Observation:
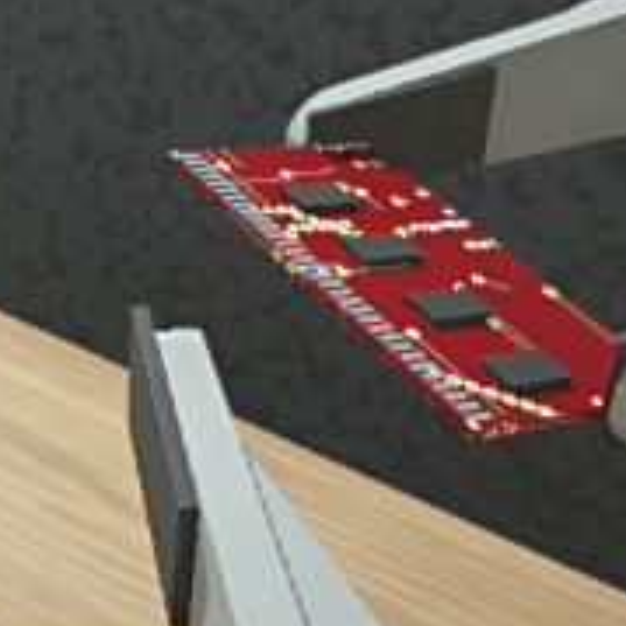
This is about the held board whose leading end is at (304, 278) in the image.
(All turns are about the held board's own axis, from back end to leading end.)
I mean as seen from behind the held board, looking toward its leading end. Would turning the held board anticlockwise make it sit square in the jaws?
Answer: No
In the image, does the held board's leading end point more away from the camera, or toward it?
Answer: Toward
